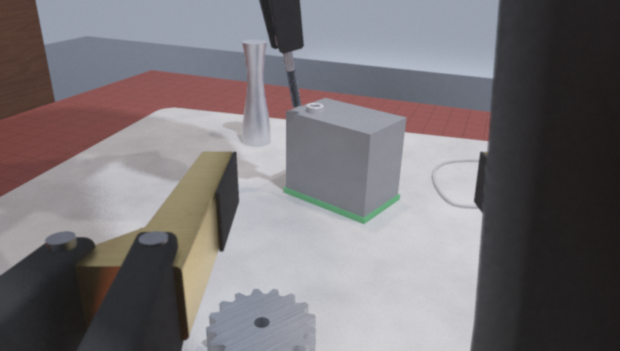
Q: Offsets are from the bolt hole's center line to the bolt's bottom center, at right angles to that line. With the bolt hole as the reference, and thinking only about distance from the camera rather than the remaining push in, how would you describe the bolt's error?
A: Closer to the camera than the target
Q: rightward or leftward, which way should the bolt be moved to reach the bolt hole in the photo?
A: rightward
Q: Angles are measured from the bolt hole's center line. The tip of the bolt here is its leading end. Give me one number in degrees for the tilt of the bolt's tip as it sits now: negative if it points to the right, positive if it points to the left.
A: -10°
